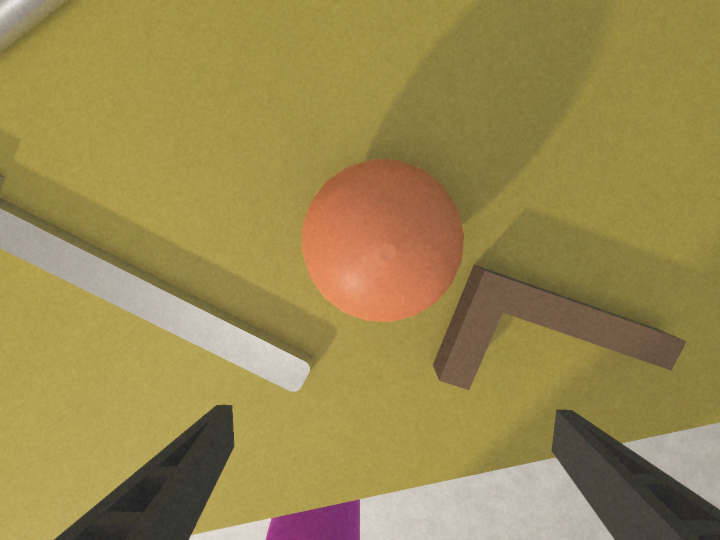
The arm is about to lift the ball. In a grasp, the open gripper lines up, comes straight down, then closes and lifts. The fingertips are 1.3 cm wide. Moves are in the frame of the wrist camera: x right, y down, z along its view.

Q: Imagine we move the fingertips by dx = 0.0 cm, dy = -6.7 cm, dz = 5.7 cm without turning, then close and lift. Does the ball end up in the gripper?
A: Yes.

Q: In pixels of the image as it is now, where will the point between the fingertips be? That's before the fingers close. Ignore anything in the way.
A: (382, 220)

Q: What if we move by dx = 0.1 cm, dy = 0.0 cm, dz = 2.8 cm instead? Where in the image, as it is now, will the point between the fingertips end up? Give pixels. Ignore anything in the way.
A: (388, 396)

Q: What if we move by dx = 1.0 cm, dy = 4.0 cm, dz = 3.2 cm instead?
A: (413, 501)

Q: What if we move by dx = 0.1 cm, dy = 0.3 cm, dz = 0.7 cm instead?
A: (396, 428)

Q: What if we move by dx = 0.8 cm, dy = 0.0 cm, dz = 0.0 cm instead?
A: (420, 428)

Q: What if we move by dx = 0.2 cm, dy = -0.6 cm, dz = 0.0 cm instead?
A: (399, 408)

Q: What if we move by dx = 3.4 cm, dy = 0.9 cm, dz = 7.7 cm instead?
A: (449, 381)

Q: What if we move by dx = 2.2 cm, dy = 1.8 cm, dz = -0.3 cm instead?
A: (473, 497)
